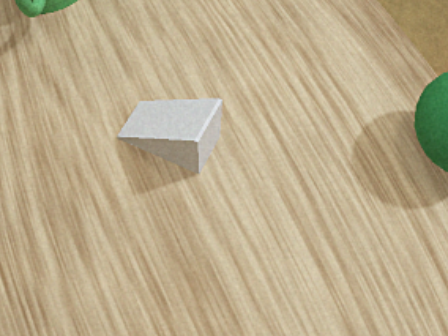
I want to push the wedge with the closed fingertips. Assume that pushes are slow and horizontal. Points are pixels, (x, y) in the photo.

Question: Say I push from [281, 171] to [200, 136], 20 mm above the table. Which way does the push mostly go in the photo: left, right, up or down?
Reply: left

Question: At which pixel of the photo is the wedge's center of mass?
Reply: [178, 131]

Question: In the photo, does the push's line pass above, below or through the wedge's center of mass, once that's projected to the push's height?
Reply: Through it

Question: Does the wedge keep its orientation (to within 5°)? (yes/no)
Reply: yes
